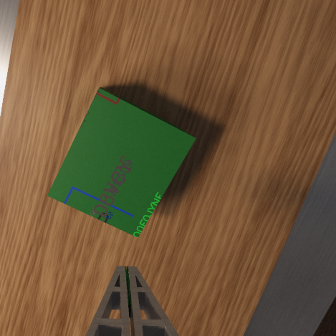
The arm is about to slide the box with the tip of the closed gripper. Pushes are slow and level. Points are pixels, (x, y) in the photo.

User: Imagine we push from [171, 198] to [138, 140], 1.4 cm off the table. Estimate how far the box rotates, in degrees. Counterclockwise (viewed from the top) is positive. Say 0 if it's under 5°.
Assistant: 21
